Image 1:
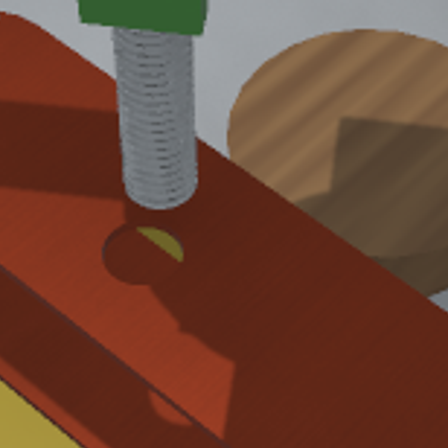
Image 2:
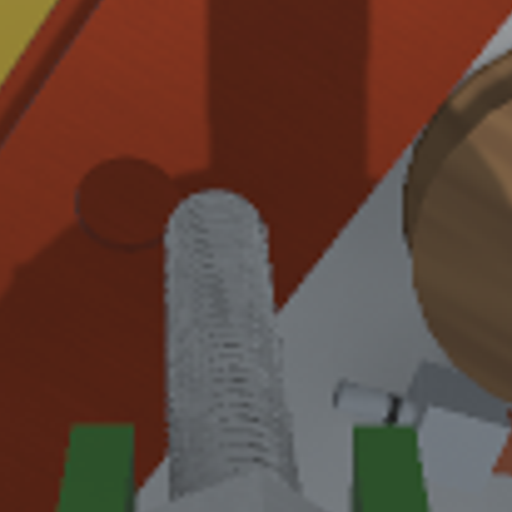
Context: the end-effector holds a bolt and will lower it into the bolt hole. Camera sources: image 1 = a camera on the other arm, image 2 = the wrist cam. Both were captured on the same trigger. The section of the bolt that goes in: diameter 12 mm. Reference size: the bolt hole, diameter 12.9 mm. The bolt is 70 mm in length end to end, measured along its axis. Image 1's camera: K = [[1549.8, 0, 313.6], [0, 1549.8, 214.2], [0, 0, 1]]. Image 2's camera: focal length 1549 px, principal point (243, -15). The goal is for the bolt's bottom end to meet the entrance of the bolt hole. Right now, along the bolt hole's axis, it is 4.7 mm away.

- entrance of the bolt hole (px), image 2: (127, 205)
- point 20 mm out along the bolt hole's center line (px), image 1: (135, 173)
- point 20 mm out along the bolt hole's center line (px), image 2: (114, 291)

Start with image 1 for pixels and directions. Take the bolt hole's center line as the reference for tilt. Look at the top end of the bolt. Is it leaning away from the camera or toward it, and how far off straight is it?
Away from the camera, 3.0 degrees

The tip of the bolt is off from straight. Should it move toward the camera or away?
away
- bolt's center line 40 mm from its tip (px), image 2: (230, 439)
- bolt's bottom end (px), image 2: (215, 233)
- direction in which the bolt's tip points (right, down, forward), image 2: [-0.05, -0.33, 0.94]

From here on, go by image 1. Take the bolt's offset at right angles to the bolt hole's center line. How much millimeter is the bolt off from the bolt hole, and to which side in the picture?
3.7 mm to the right

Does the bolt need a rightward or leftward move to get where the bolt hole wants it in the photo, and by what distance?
Leftward, 3.7 mm
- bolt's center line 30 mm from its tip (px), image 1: (153, 46)
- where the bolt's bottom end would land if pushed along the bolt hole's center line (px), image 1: (161, 201)
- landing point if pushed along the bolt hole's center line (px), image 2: (215, 214)

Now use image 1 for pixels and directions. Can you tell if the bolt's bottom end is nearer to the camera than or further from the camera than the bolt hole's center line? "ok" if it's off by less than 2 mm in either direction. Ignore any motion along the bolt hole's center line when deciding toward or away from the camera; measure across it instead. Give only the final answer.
further

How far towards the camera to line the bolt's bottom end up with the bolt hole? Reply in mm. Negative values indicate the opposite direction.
10.0
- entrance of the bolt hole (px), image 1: (142, 252)
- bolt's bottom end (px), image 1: (160, 183)
